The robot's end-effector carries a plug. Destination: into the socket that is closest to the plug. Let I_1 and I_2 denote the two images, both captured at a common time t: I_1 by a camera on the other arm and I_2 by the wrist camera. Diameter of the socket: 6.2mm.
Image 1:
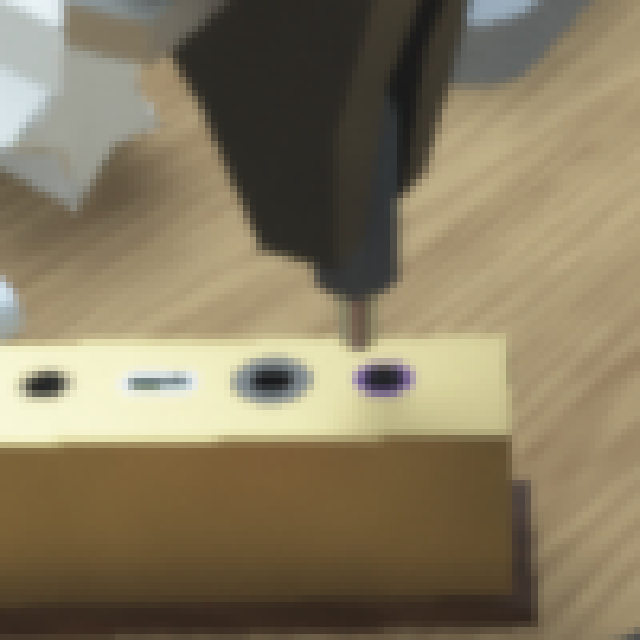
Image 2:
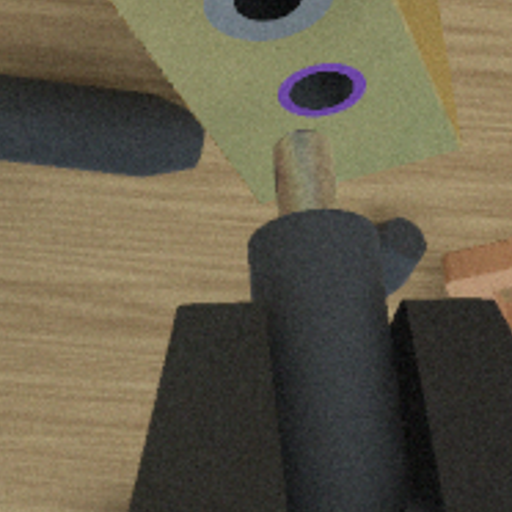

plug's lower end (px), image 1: [359, 343]
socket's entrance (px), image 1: [383, 378]
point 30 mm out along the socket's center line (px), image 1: [376, 190]
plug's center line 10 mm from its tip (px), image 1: [356, 281]
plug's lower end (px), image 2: [301, 141]
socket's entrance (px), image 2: [321, 90]
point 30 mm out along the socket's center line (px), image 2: [353, 368]
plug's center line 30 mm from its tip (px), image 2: [332, 437]
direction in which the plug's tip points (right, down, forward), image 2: [0.01, -0.90, 0.43]
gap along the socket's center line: 7 mm
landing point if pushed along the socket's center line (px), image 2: [294, 79]
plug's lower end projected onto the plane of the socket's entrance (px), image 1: [361, 386]
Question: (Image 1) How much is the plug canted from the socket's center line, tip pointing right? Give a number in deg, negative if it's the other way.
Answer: 0
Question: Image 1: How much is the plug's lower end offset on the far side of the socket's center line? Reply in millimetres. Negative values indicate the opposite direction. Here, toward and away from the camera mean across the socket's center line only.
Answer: -2
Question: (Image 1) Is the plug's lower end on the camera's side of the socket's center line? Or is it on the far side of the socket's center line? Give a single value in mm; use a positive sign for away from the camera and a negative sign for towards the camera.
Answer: -2
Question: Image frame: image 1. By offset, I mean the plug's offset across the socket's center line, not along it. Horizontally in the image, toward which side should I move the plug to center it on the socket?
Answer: The right.
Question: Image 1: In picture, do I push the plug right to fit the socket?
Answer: Yes
